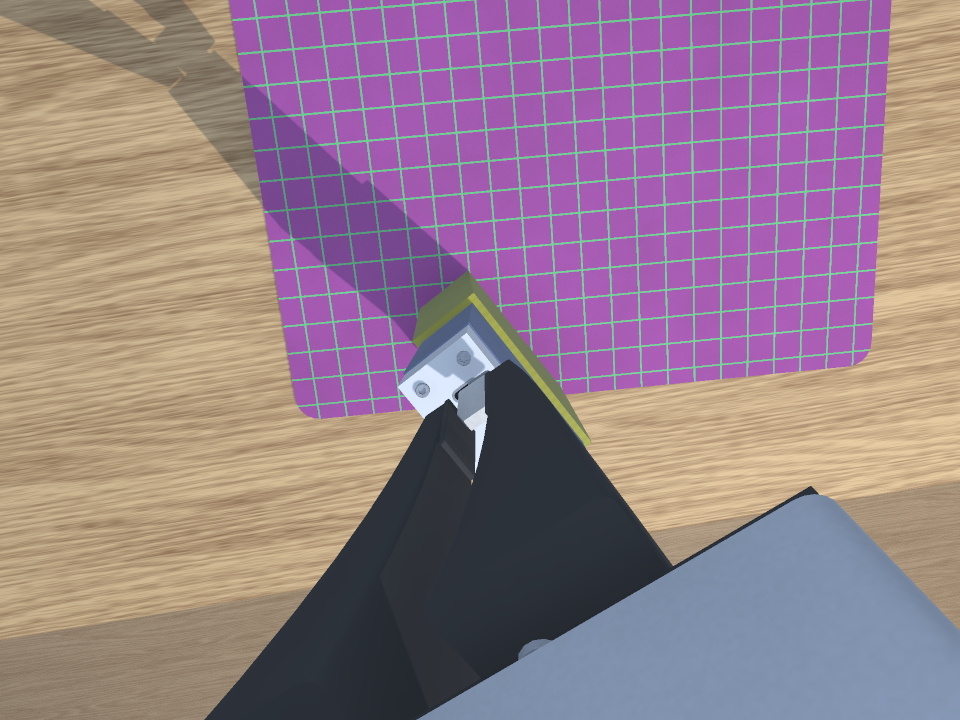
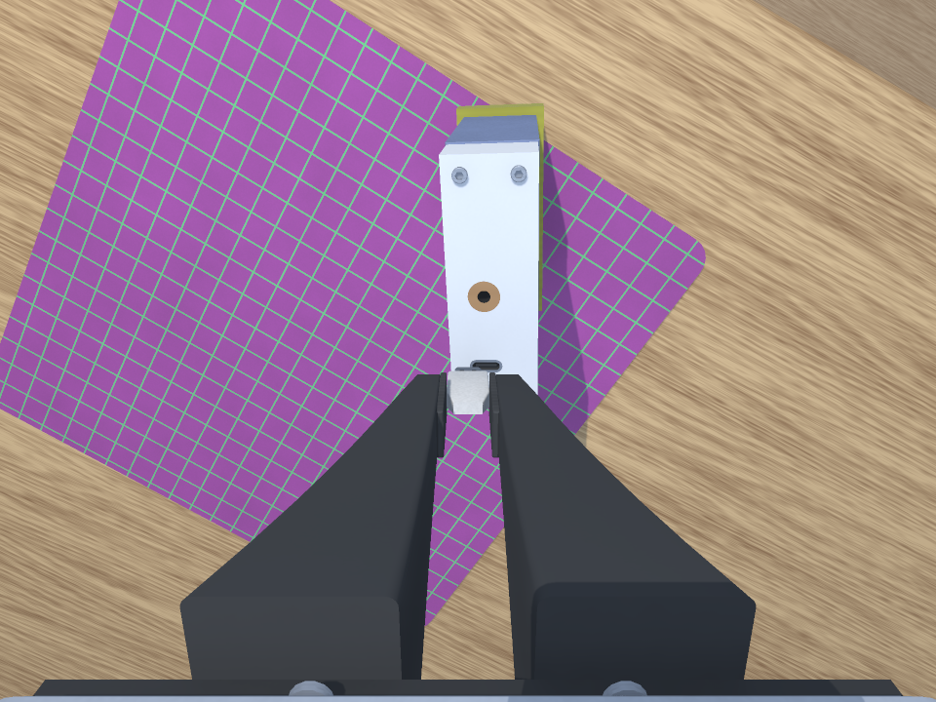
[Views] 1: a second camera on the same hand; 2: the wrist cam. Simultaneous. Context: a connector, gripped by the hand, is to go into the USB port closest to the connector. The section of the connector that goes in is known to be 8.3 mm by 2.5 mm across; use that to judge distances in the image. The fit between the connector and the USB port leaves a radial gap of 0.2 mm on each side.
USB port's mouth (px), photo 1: (466, 390)
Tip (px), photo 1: (479, 379)
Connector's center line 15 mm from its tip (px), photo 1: (479, 397)
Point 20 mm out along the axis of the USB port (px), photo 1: (464, 406)
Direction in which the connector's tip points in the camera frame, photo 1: [0.00, -0.32, 0.95]
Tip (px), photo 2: (468, 370)
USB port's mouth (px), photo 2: (486, 366)
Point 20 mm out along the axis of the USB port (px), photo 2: (482, 397)
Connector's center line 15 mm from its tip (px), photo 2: (468, 388)
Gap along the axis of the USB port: 2.0 mm
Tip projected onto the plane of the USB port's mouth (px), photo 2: (468, 367)
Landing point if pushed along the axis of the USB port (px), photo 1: (479, 377)
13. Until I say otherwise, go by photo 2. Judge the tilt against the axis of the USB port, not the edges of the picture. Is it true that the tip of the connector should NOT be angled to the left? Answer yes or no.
yes
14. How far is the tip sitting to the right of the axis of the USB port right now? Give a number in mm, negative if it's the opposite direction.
-5.4
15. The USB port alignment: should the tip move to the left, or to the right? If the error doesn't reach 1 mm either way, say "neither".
Right
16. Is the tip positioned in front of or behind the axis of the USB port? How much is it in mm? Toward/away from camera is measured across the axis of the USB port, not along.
1.4 mm behind
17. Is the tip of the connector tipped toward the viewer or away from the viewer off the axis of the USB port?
Away
